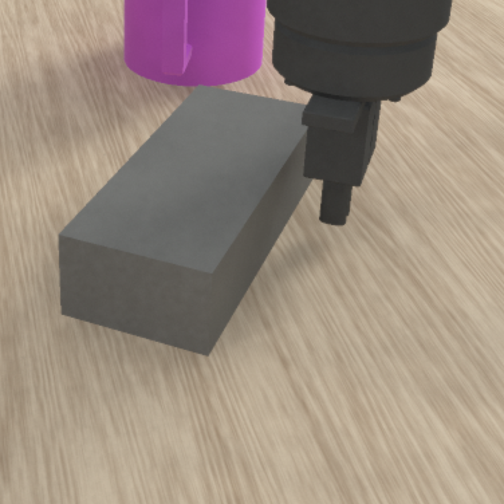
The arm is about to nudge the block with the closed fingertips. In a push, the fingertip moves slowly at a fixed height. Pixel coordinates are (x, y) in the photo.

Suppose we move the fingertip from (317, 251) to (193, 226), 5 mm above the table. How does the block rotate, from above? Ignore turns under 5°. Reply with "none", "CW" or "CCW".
none
